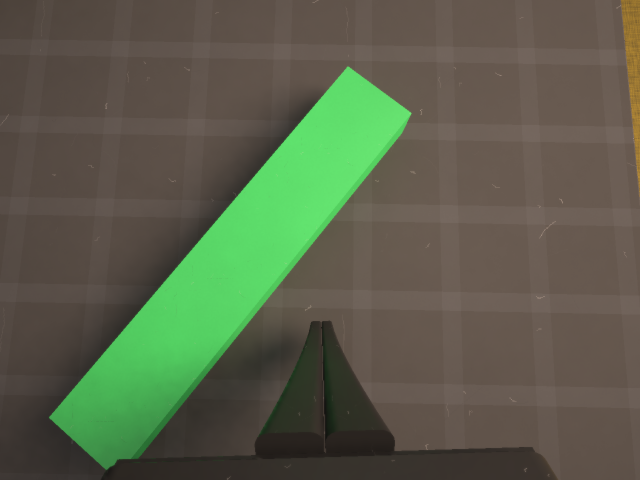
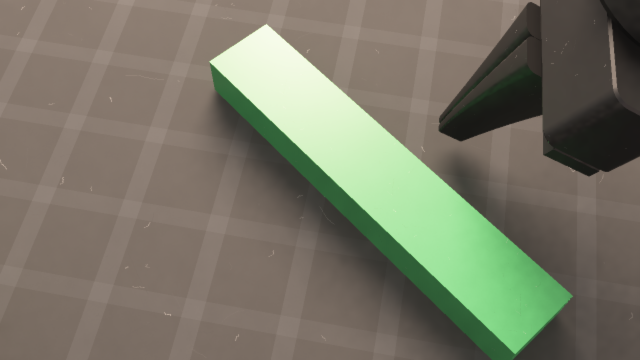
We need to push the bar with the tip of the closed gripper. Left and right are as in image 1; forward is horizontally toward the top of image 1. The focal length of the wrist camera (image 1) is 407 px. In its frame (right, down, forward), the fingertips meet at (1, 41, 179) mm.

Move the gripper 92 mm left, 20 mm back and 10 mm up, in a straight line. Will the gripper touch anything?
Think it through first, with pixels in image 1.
Path of the gripper's tip: (321, 333) to (94, 385)
Height above the table: 10 mm to 21 mm
After 36 mm, a finger hits the bar at (228, 340).
Answer: Yes.
